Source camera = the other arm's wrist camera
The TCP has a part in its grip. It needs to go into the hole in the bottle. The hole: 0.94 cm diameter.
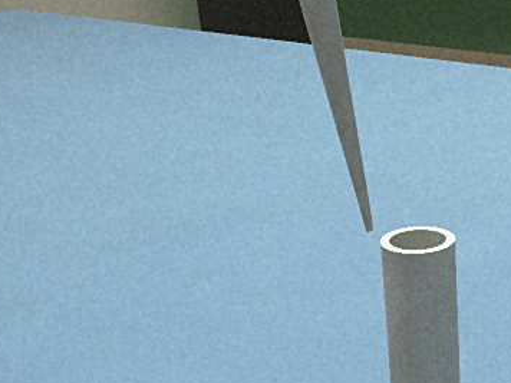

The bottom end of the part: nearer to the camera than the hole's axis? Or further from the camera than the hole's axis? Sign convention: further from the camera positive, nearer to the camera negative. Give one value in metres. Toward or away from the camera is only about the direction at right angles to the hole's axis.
-0.0004

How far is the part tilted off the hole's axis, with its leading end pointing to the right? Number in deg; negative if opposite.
8

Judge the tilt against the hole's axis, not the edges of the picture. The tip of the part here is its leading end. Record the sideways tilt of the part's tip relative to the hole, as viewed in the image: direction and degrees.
Right, 8°

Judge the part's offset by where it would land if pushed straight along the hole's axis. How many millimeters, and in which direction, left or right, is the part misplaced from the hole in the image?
7.6 mm, left

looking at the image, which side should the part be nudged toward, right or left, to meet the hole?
right
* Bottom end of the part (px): [370, 230]
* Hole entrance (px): [417, 239]
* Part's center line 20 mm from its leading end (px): [342, 108]
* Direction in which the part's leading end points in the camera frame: [0.18, 0.86, 0.47]
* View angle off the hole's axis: 69°
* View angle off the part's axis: 70°
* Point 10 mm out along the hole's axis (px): [414, 179]
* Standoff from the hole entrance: 0.0022 m
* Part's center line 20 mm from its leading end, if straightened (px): [360, 105]
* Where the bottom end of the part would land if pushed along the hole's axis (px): [371, 243]
